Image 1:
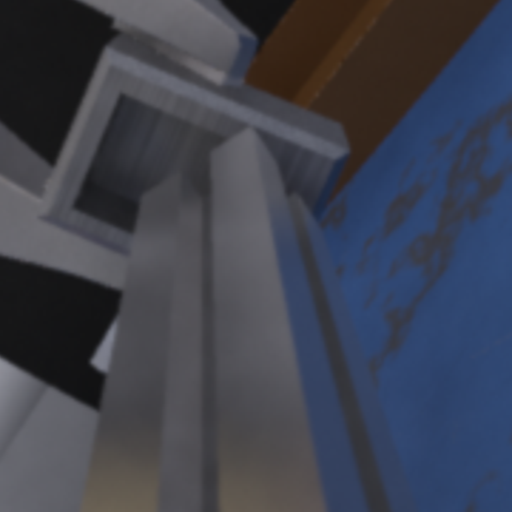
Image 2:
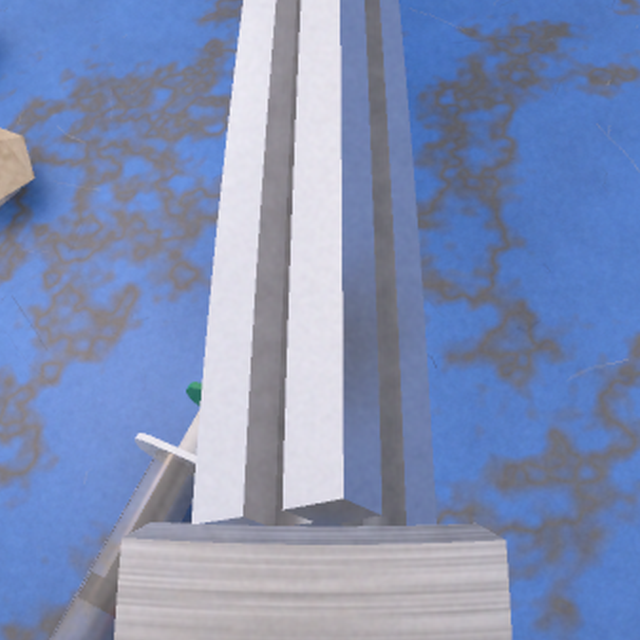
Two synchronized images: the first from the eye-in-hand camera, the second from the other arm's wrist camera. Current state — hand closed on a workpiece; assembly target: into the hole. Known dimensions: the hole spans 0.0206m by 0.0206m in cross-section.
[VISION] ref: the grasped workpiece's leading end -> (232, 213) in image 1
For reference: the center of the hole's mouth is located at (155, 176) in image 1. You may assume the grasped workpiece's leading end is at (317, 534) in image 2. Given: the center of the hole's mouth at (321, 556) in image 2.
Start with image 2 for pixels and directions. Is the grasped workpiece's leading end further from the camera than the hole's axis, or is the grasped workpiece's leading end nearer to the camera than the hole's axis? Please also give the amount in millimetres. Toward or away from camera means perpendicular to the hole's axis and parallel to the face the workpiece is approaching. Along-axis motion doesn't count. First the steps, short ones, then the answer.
Image 2: tip at (317, 534), hole at (321, 556)
Image 1: tip at (232, 213), hole at (155, 176)
Let g be the gap along the axis, d the offset away from image 2's camera, and s the offset to the right in image 2
s ≈ -0.4 mm
In image 2 it looks 2.5 mm out along the axis: 0.98 g - 0.18 d = 2.5
In image 1 it looks 13.0 mm across the axis (right is positive): 1.0 d - 0.02 s = 13.0
Solving: g = 4.9 mm, d = 13.0 mm
Final answer: Further, 13.0 mm
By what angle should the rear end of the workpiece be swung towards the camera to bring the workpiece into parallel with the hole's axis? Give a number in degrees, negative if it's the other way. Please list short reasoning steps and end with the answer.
Tip at (317, 534)
50 mm back along its center line: (320, 186)
If it were straight, that would be at (320, 176)
The difference has a component of 10.3 px further from the camera
At about 4.19 px/mm, that's 10.3 / 4.19 = 2.5 mm
Its rear end leans asin(2.5 / 50) = 3° that way, so its tip points nearer to the camera
Final answer: +3
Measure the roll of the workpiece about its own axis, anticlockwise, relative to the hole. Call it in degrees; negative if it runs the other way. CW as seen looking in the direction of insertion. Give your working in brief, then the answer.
Across its tip, its midline runs from (248, 544) to (394, 520)
Matched to the hole, that would run from (228, 532) to (406, 533)
So it's rolled about 34° clockwise
Final answer: -34
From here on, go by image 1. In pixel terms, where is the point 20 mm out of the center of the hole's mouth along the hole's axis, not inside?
(144, 207)
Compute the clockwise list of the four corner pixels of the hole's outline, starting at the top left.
(120, 92), (241, 144), (190, 259), (71, 208)
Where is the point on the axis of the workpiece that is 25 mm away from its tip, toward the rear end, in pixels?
(236, 261)
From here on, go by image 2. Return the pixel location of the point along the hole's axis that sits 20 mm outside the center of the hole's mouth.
(322, 368)
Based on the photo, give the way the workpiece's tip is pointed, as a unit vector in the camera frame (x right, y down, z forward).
[0.00, 0.80, -0.60]
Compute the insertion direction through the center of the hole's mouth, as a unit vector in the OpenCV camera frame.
[0.00, 0.83, -0.56]
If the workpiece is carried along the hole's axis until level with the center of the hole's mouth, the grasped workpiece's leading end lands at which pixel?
(317, 576)
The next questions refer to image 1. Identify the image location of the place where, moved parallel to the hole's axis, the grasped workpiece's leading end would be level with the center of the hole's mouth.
(233, 205)
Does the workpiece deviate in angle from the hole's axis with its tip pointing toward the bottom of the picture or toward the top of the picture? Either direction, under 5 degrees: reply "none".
none
